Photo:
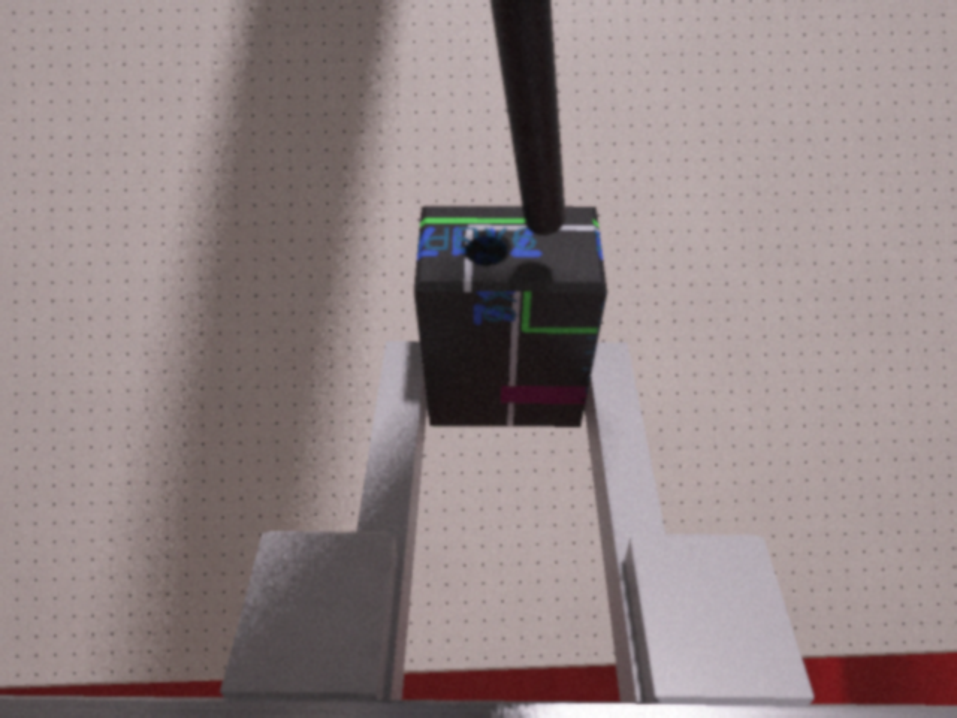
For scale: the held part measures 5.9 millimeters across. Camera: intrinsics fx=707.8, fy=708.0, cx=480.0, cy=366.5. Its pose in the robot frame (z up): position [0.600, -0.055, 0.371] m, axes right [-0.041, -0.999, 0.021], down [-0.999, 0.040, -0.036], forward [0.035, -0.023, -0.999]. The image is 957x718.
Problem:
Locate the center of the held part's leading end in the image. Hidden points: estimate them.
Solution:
(544, 218)

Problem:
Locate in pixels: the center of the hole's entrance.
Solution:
(485, 248)

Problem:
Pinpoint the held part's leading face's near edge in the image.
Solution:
(545, 235)

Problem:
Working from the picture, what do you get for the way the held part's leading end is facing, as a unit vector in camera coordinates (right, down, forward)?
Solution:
[0.15, 0.42, 0.90]

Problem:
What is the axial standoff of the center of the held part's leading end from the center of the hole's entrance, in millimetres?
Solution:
8

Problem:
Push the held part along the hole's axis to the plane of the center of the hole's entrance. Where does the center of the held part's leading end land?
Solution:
(541, 260)

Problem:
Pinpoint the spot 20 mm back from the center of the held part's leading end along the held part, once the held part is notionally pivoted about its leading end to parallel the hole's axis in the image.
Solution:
(556, 87)

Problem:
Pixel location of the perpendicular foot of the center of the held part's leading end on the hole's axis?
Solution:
(485, 205)

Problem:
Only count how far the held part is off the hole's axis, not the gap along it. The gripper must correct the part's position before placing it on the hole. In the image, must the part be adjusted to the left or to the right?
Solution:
To the left

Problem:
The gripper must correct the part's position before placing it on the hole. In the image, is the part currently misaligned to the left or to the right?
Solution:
To the right

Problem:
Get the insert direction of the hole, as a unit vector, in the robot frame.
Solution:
[-0.58, 0.00, -0.82]

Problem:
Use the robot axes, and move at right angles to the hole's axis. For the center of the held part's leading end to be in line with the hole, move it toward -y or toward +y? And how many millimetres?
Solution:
8 mm +y

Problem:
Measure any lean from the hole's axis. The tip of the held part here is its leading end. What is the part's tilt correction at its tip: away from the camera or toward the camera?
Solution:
The tip needs 13° toward the camera.

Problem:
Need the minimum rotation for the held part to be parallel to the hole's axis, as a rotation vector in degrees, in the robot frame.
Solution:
[7, 12, -5]

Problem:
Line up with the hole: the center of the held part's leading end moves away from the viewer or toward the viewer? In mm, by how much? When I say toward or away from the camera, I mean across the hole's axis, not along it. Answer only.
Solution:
2 mm away

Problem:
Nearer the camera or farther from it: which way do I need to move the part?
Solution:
Farther from it.

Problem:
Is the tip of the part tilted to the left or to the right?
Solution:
The tip is tilted to the right.

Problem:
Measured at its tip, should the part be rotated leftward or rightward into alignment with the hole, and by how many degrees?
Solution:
Leftward, 8°
